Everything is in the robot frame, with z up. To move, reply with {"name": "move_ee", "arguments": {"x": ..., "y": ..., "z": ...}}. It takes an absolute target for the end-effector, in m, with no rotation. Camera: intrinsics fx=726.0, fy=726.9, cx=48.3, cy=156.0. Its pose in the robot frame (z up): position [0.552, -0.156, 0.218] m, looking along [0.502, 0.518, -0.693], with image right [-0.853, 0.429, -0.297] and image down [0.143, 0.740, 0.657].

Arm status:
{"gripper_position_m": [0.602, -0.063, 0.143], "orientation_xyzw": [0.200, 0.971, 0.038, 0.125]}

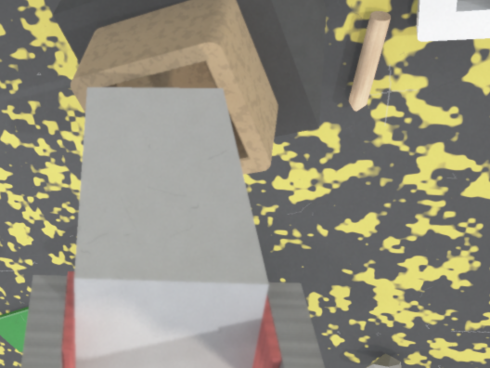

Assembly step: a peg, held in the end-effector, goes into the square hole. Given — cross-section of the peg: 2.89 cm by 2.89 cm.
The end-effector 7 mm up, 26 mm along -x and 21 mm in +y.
{"name": "move_ee", "arguments": {"x": 0.576, "y": -0.042, "z": 0.150}}
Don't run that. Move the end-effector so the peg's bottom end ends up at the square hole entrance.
{"name": "move_ee", "arguments": {"x": 0.602, "y": -0.058, "z": 0.130}}
